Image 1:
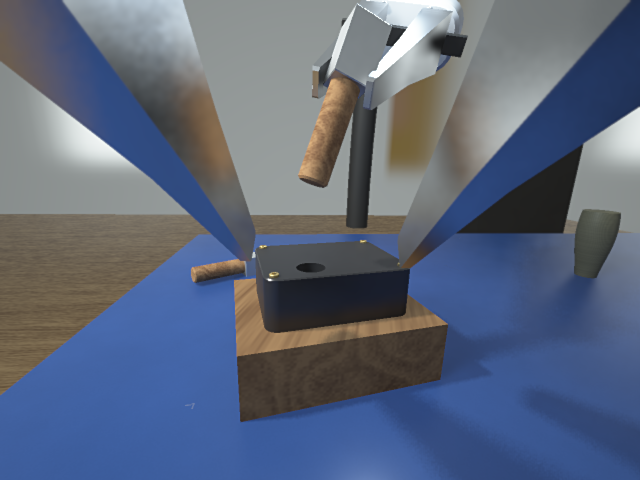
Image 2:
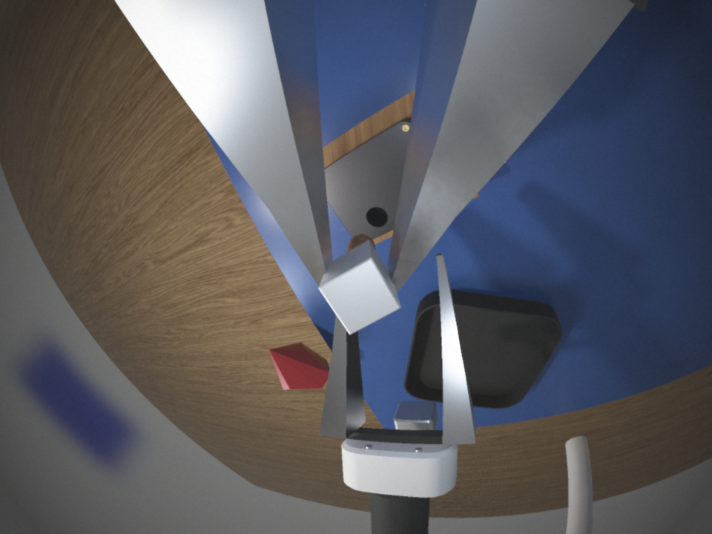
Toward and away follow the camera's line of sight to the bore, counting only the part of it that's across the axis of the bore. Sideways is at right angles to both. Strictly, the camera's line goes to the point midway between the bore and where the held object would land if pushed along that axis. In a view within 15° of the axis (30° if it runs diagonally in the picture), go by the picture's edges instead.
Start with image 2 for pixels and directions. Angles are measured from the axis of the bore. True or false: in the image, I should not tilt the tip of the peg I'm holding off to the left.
True
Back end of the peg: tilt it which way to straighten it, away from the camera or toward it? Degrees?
Away from the camera, 22°
